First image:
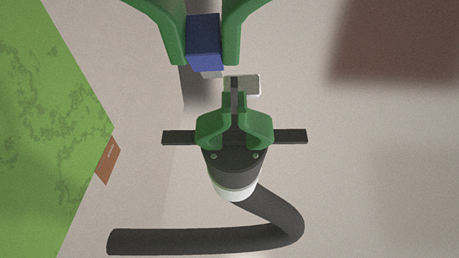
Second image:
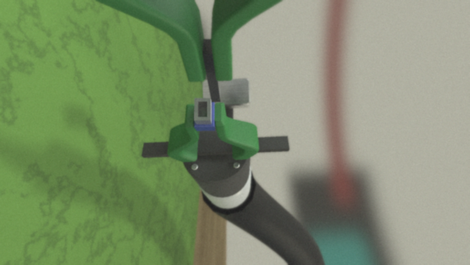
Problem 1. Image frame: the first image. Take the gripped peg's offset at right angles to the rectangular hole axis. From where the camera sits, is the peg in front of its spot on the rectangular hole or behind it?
in front
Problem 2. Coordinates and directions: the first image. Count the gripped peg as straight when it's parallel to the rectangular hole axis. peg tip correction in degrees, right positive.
-8
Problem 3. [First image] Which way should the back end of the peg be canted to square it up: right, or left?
It should be canted right.
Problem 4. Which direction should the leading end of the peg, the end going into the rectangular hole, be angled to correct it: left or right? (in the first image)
left
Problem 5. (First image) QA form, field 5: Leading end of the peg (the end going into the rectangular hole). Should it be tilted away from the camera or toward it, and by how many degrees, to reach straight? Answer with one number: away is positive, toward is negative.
-18°
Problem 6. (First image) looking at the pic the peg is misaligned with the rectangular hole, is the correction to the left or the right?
to the left
